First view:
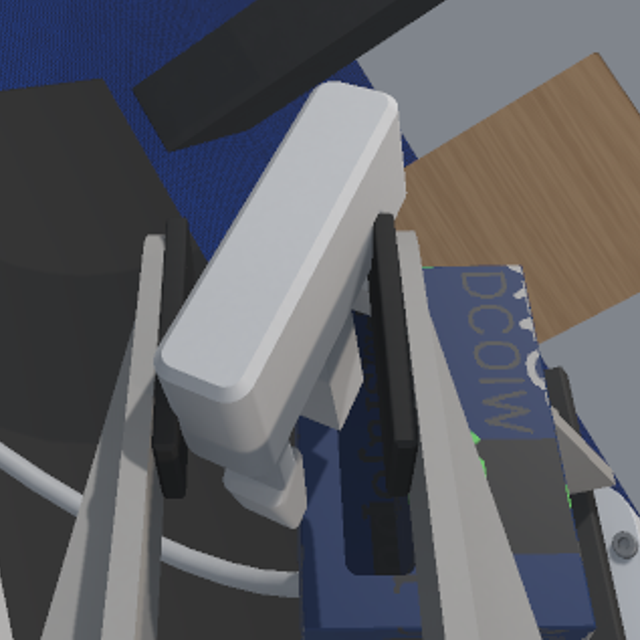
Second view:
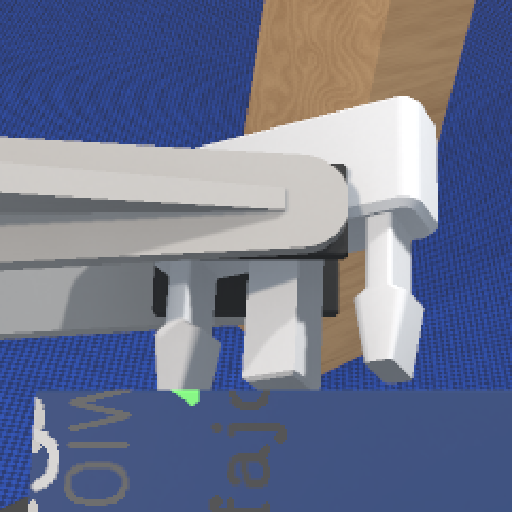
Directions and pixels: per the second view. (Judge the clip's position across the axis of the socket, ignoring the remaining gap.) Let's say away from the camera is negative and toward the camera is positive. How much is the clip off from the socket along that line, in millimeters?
-6 mm
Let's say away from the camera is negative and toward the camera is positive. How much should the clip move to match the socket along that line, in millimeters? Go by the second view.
+6 mm
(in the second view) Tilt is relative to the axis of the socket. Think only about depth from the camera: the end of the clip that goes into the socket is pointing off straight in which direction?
Toward the camera
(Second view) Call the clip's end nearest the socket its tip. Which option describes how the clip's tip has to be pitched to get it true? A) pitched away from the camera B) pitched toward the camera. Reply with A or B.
A
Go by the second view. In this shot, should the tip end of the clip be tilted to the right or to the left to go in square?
It should be tilted to the right.
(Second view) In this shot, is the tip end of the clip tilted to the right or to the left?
It's tilted to the left.
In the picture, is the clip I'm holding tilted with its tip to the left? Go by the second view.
Yes
